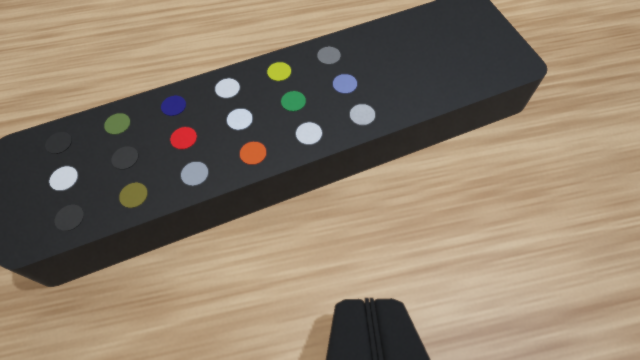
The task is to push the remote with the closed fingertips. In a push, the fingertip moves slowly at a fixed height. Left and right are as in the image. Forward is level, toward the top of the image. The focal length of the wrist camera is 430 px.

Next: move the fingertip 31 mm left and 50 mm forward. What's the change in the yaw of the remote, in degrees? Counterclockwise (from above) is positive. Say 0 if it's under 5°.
-15

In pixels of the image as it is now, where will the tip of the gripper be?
(251, 129)

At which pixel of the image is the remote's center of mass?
(283, 123)

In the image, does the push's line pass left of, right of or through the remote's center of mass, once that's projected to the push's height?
Left of it

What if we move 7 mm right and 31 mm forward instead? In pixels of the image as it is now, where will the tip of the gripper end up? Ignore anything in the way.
(390, 186)

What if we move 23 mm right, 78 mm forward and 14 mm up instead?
(437, 16)

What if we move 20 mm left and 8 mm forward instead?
(283, 270)
